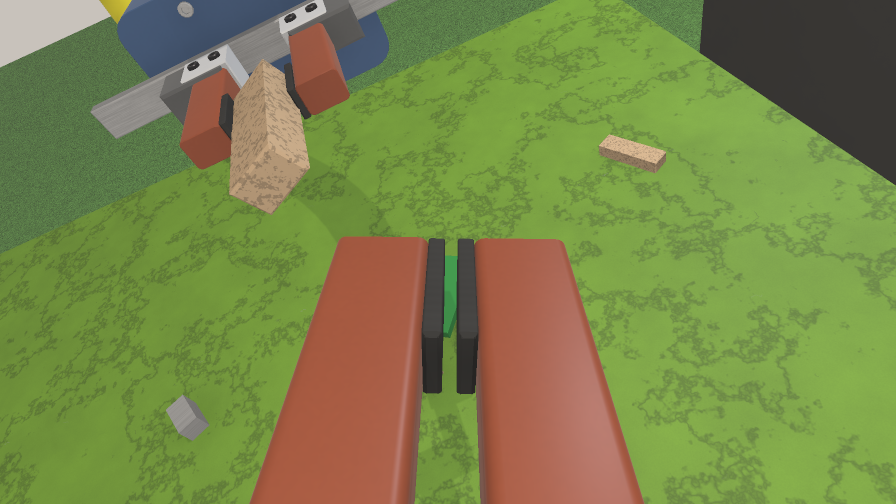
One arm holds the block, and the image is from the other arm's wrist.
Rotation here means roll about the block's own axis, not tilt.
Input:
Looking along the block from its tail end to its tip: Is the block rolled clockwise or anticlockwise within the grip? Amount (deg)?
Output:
clockwise, 25.5°
